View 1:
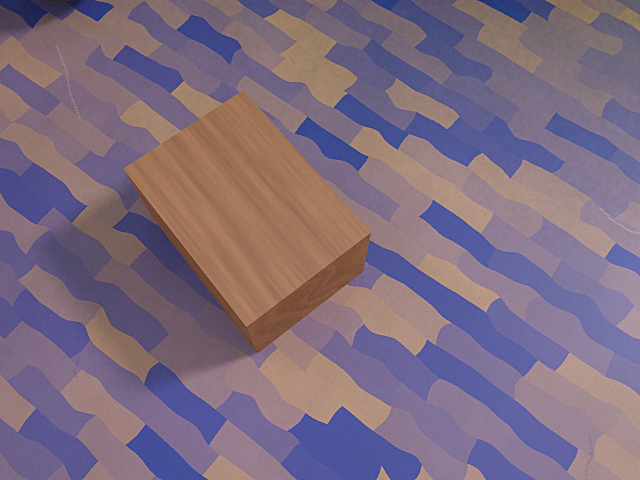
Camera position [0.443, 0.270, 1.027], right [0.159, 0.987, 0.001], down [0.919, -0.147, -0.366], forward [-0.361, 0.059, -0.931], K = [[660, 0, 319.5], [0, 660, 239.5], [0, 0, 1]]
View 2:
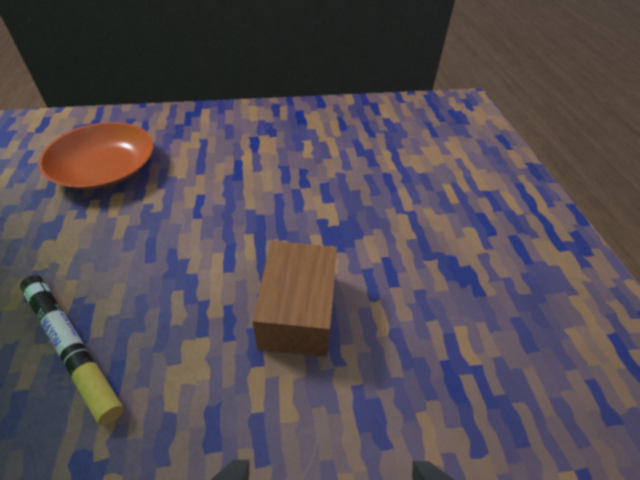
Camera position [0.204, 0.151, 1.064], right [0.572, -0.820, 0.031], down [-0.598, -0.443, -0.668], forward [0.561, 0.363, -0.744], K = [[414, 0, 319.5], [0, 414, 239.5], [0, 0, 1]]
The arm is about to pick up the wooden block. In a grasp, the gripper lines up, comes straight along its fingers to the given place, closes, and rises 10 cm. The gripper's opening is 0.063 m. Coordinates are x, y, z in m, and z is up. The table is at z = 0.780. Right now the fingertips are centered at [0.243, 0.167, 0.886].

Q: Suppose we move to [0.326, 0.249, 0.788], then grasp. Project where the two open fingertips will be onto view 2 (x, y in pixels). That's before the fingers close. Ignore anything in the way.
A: [252, 330] and [337, 331]

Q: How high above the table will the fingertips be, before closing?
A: 0.008 m

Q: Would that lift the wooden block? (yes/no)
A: yes
